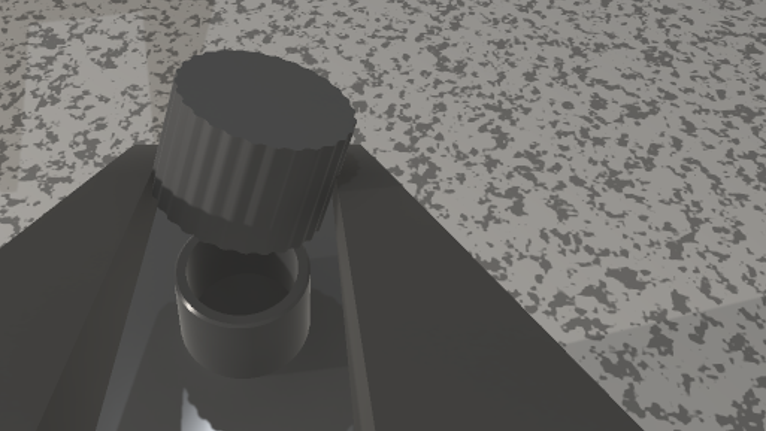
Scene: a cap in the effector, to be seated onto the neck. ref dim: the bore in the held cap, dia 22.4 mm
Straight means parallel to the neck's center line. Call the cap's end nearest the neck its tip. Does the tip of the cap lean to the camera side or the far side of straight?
It leans to the camera side, by 10.9°.
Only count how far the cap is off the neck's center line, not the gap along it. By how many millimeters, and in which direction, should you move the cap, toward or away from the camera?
1 mm toward the camera
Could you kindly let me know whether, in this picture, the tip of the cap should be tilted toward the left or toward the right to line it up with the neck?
The tip should be tilted toward the right.
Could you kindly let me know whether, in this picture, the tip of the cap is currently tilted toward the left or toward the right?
The tip is tilted toward the left.
